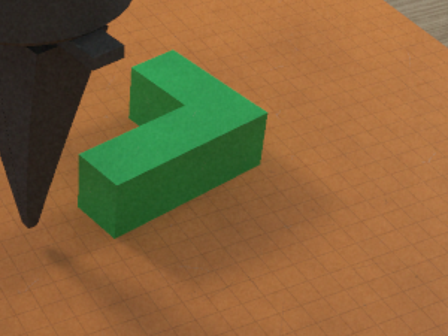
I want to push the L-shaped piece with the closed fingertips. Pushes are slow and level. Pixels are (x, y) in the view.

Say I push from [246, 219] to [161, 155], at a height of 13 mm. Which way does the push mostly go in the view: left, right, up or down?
left

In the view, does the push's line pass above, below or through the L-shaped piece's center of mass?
Below it

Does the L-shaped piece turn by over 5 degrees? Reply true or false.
true
